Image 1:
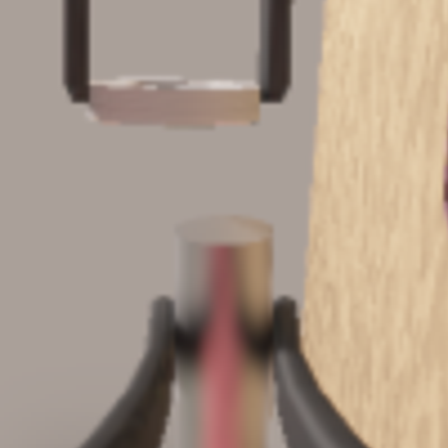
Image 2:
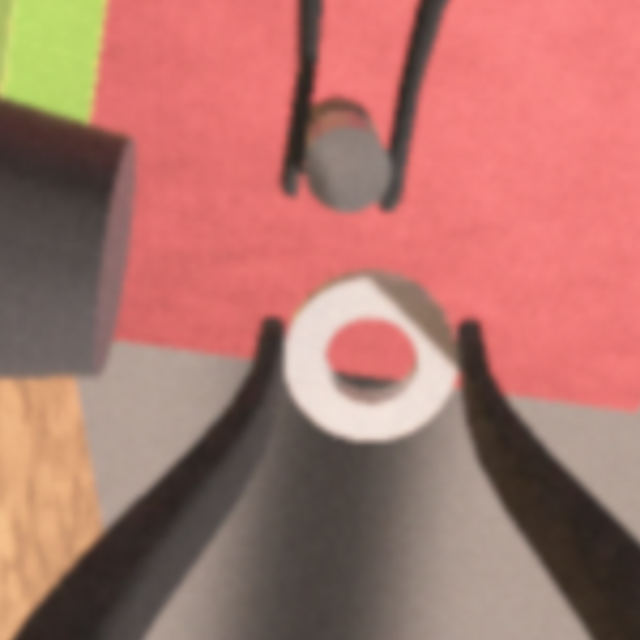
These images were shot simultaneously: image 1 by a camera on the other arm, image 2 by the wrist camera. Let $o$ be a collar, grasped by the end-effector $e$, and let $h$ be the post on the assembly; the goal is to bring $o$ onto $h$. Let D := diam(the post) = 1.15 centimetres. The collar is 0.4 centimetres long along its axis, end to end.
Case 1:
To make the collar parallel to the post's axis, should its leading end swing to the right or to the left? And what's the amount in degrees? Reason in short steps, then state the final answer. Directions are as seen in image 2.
Leading end at (371, 348)
10 mm back along its center line: (370, 377)
If it were straight, that would be at (374, 366)
The difference has a component of 3.5 px to the left
At about 8.17 px/mm, that's 3.5 / 8.17 = 0.4 mm
Its tail end leans asin(0.4 / 10) = 2° that way, so its leading end points to the right
=> 2 deg left

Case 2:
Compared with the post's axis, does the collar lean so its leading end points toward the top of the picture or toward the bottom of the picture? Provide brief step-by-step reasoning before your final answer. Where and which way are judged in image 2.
Leading end at (371, 348)
10 mm back along its center line: (370, 377)
If it were straight, that would be at (374, 366)
The difference has a component of 11.3 px toward the bottom of the picture
At about 7.95 px/mm, that's 11.3 / 7.95 = 1.4 mm
Its tail end leans asin(1.4 / 10) = 8° that way, so its leading end points toward the top of the picture
=> Up

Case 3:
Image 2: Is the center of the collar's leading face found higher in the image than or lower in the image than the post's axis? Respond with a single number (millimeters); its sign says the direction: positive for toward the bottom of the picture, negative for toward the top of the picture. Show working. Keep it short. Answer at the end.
Leading end at (371, 348), post at (347, 170)
Gap along the axis ≈ 7.9 mm
Pushed straight on, it lands at (368, 335)
Its miss has a component of 165.2 px toward the bottom of the picture
Scale that way ≈ 7.43 px/mm
Offset = 165.2 / 7.43 = 22.2 mm
=> 22.2

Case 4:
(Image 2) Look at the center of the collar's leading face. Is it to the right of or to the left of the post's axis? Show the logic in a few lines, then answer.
Leading end at (371, 348), post at (347, 170)
Gap along the axis ≈ 7.9 mm
Pushed straight on, it lands at (368, 335)
Its miss has a component of 20.8 px to the right
Scale that way ≈ 7.52 px/mm
Offset = 20.8 / 7.52 = 2.8 mm
=> Right
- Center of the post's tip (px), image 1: (224, 229)
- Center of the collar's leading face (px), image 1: (173, 119)
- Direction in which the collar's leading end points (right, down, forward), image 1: [-0.02, 0.98, 0.18]
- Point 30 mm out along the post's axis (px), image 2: (353, 197)
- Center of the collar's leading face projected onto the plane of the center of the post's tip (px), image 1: (174, 180)

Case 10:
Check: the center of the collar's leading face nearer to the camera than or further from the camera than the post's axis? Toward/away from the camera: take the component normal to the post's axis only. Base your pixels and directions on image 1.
Further

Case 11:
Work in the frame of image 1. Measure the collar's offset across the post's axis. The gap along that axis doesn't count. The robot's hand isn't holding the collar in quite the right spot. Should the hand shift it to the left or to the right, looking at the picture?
It should shift it to the right.

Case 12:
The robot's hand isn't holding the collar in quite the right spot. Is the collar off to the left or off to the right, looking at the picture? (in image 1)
It's off to the left.
